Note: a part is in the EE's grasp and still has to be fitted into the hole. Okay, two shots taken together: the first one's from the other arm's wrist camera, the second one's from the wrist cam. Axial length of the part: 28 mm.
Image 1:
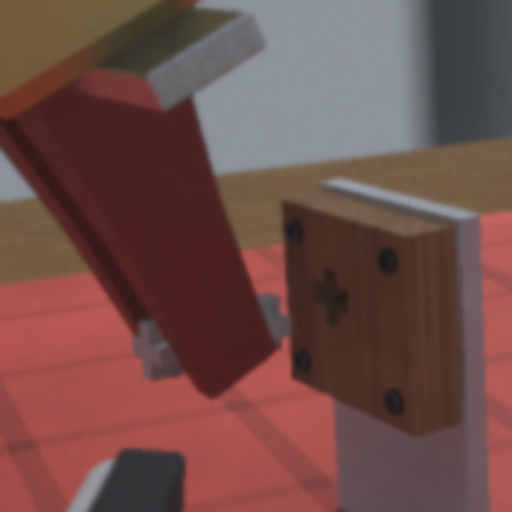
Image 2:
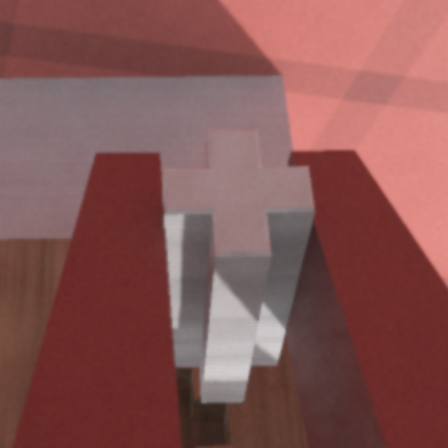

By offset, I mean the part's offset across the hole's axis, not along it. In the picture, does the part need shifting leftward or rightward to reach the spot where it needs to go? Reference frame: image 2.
It needs shifting leftward.
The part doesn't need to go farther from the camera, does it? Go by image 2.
No, it doesn't.
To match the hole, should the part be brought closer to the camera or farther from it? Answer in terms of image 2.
Closer
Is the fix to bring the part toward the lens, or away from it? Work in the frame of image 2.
Toward the lens, 4.2 mm.
